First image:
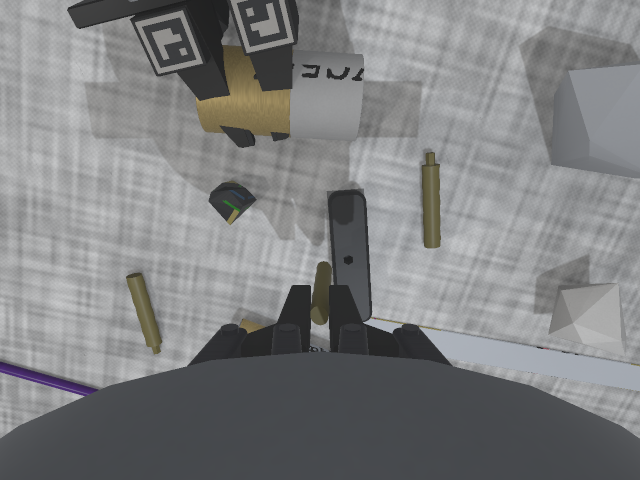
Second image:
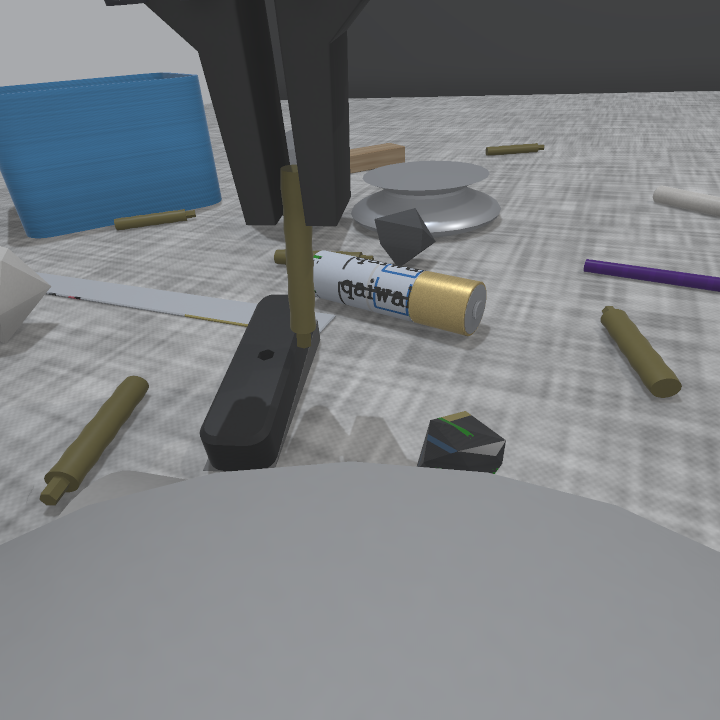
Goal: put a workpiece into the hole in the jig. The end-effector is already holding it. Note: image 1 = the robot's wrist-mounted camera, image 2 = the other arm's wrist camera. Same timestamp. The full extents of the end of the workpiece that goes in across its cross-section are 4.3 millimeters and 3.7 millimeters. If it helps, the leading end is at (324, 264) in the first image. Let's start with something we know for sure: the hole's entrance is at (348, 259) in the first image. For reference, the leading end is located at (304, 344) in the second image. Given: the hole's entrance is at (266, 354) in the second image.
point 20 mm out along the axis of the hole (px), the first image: (351, 272)
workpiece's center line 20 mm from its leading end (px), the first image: (322, 284)
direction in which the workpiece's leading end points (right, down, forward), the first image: [0.06, -0.34, 0.94]
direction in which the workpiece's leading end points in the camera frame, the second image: [0.00, 0.84, 0.54]
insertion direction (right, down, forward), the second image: [0.08, 0.77, 0.64]
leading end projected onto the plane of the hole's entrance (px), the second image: (305, 353)
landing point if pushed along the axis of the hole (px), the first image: (324, 263)
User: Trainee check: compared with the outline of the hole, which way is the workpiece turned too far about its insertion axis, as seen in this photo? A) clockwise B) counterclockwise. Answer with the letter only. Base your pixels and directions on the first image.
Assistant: B
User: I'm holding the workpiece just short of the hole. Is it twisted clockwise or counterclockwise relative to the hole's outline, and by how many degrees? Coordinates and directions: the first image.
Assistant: Counterclockwise, 13 degrees.
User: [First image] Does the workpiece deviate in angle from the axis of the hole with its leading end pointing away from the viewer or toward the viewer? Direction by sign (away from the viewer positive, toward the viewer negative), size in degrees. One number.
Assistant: -7
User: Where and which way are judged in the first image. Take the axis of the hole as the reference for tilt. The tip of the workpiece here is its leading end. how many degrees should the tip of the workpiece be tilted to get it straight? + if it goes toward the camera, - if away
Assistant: -7°
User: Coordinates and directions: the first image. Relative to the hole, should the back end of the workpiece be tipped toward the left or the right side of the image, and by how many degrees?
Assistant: Toward the right side, 4 degrees
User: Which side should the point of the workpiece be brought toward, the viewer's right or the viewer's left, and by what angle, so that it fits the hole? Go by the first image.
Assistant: The viewer's left, 4°
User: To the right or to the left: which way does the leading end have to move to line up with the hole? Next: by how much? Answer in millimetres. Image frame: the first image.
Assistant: 11.0 mm right
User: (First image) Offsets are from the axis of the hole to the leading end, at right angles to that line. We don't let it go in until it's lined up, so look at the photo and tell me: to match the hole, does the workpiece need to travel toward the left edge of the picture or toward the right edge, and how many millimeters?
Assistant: Toward the right edge, 11.0 mm
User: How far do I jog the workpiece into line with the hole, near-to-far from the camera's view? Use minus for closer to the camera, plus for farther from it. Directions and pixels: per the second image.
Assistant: +3.0 mm
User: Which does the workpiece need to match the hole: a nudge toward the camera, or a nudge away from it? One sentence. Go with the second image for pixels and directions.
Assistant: It needs a nudge away from the camera.
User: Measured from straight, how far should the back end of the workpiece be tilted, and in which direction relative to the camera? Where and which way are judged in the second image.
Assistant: 6°, toward the camera
